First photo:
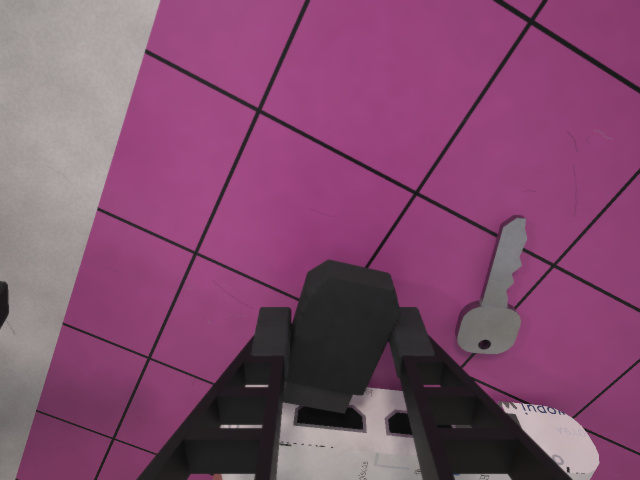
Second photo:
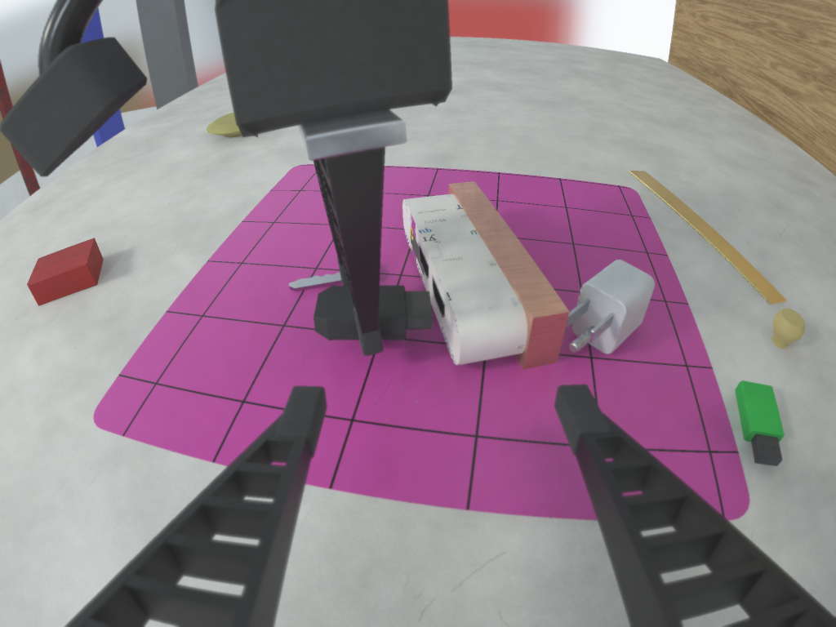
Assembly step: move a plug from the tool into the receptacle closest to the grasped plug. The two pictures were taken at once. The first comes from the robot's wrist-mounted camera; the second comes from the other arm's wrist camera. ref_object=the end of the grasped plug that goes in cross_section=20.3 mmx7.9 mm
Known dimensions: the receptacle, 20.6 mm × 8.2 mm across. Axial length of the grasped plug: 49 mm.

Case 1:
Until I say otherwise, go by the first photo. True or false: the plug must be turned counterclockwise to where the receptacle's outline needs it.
False

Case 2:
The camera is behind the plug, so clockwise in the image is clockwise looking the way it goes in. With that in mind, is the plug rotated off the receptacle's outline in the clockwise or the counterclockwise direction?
It's rotated off in the counterclockwise direction.

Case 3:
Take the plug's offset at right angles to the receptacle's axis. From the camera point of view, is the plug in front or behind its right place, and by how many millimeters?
Behind, 1.5 mm

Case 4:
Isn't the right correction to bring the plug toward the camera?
Yes

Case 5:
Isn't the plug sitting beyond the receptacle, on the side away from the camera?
Yes

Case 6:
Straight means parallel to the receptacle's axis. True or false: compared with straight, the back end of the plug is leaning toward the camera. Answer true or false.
true

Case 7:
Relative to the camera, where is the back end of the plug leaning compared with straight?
Toward the camera

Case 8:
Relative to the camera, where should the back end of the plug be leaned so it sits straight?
Away from the camera

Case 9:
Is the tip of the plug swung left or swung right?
It's swung left.

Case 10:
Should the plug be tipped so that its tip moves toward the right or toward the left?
Its tip should move toward the right.

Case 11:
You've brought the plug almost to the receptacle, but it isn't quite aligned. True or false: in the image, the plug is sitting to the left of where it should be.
True

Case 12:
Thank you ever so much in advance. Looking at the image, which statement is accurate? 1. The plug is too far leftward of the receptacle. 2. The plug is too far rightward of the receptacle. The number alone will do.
1
